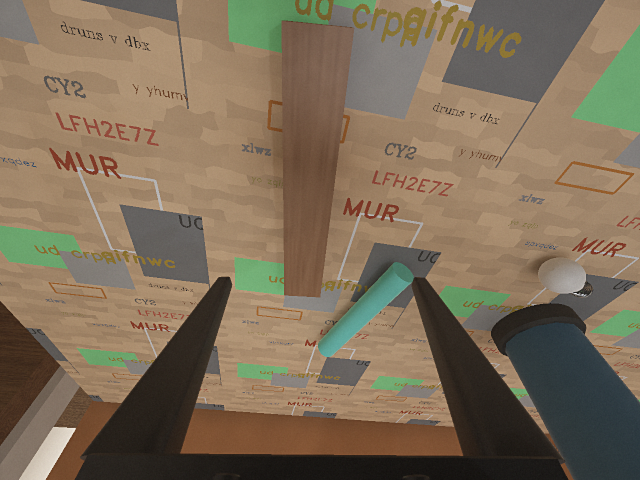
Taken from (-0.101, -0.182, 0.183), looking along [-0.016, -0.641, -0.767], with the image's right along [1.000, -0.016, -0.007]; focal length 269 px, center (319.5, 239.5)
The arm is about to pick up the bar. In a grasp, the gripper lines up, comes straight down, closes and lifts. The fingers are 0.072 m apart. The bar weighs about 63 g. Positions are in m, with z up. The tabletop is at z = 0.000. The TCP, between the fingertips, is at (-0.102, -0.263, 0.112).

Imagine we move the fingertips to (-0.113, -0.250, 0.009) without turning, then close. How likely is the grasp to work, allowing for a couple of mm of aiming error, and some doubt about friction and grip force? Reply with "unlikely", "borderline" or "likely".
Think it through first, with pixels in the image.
Open fingertips: (250, 150) and (359, 151)
Their height above the table: 0.009 m
Way in: clear.
The fingers overlap it by 0.005 m from their tips.
Width at the pads: 0.035 m
Once gripped, the pads press on it head-on.
Weight: about 63 g
Center of mass: (307, 201), 0.041 m horizontally from the middle of where it's gripped
The pads can hold that.
Answer: likely

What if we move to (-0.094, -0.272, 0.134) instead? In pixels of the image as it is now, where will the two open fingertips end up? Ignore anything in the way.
(243, 345) and (447, 346)

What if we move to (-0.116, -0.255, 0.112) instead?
(191, 268) and (380, 268)
